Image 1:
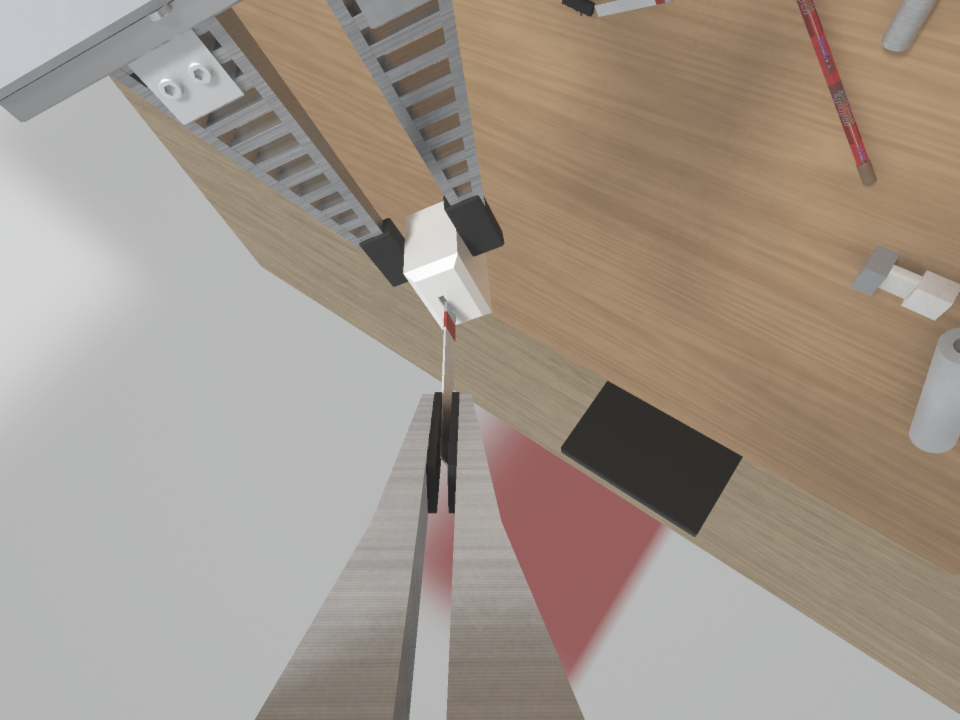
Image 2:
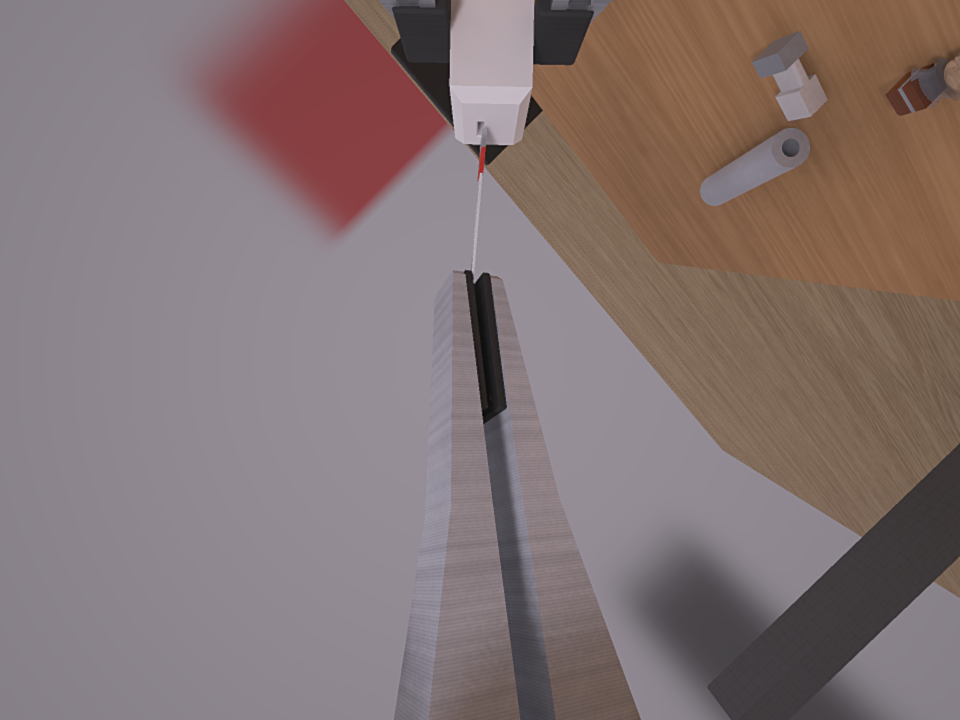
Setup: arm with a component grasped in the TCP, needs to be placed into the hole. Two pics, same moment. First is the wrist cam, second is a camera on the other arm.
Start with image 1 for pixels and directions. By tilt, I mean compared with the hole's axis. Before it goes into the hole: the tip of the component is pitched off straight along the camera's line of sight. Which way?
Toward the lens

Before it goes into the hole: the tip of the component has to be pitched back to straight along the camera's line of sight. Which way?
Away from the lens

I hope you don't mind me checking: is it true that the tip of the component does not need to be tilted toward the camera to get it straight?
Yes

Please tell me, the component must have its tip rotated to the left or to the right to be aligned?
To the left.

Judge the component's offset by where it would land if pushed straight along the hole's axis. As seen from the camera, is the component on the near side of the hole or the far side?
far

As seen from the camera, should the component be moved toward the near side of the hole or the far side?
near

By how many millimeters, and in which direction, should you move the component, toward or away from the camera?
1 mm toward the camera

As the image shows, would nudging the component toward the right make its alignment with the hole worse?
Yes

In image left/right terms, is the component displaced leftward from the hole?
No

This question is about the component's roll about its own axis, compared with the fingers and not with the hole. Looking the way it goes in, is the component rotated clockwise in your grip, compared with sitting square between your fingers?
No

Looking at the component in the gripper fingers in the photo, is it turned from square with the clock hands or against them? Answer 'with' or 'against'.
against

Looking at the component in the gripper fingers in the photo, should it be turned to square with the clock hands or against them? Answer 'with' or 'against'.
with
